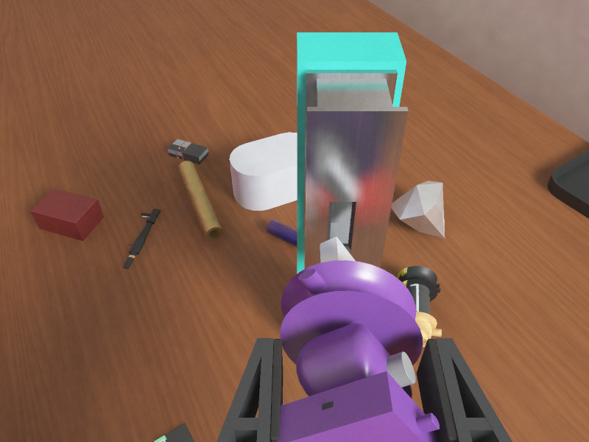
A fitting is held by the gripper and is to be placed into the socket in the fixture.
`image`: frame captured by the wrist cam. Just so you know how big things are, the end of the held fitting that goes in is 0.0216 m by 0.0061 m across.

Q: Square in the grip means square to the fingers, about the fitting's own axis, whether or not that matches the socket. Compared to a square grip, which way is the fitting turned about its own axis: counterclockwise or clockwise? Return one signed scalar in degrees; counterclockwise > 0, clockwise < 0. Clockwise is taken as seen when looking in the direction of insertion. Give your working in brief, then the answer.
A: Across its tip, its midline runs from [336, 262] to [351, 256]
Square in the fingers, that would run from [335, 259] to [352, 259]
So it's rolled about 32° counterclockwise
=> 32
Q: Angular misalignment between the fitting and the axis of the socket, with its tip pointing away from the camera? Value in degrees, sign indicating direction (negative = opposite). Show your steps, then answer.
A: If it were straight, the fitting would be seen about 49° from end-on
It's seen about 45° from end-on
Its tail end leans 49 - 45 = 4° closer to the camera, so its tip points farther from the camera
=> 4
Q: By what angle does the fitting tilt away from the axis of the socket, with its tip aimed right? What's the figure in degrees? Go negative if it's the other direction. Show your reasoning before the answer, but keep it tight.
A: Tip at [344, 259]
50 mm back along its center line: [357, 396]
If it were straight, that would be at [356, 403]
The difference has a component of 1.0 px right
At about 3.86 px/mm, that's 1.0 / 3.86 = 0.3 mm
Its tail end leans asin(0.3 / 50) = 0° that way
=> 0
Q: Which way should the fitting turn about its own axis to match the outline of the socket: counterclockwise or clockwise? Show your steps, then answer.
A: Across its tip, its midline runs from [336, 262] to [351, 256]
Matched to the socket, that would run from [335, 259] to [352, 259]
So it's rolled about 32° counterclockwise
=> clockwise
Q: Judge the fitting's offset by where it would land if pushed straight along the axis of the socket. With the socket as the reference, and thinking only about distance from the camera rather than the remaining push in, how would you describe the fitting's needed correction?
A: Further from the camera
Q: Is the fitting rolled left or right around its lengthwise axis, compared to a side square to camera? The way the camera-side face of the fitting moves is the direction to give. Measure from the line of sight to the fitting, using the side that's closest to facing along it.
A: left
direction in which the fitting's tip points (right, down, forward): [0.00, -0.65, 0.76]
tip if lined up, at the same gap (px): [343, 263]
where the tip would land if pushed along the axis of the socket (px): [340, 222]
